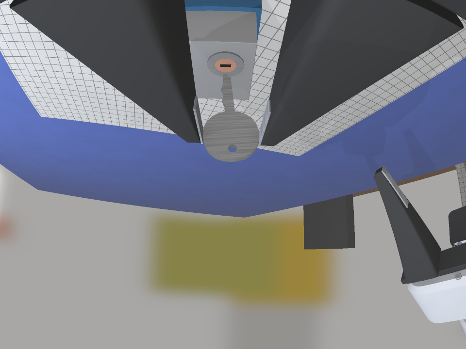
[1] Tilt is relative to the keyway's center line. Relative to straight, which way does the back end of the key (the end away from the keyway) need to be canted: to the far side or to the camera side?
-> Far side

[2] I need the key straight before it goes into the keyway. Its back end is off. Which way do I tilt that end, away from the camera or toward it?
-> Away from the camera.

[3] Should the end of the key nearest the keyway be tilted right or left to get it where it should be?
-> right

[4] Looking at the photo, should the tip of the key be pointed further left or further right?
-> It should be pointed further right.
